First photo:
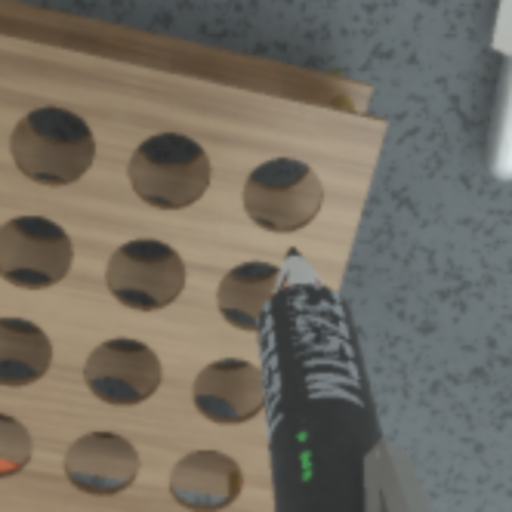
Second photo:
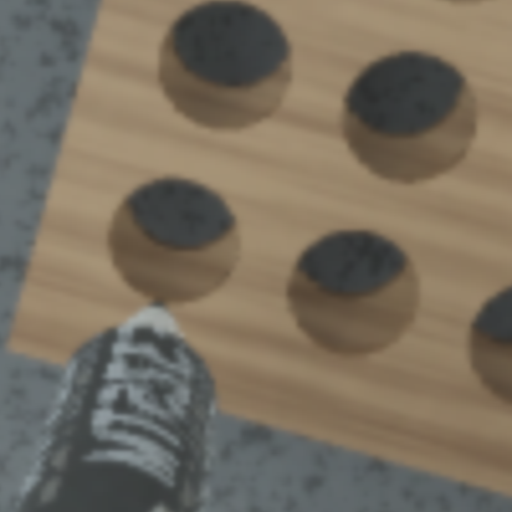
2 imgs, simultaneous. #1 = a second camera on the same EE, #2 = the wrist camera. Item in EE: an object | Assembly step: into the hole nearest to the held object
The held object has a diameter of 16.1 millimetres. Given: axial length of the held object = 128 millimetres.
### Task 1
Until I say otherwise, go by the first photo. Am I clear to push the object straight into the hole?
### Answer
Yes. It's lined up and straight, so slide it straight in.
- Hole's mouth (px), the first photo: [282, 195]
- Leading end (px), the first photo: [292, 250]
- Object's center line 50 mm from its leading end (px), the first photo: [315, 383]
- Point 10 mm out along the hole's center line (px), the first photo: [286, 214]
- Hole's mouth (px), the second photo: [173, 241]
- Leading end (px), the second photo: [158, 306]
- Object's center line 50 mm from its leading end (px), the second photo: [121, 469]
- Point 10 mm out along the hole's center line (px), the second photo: [168, 263]
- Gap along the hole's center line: 27.6 mm
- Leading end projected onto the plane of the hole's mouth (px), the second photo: [174, 241]
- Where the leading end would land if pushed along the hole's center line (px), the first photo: [282, 195]
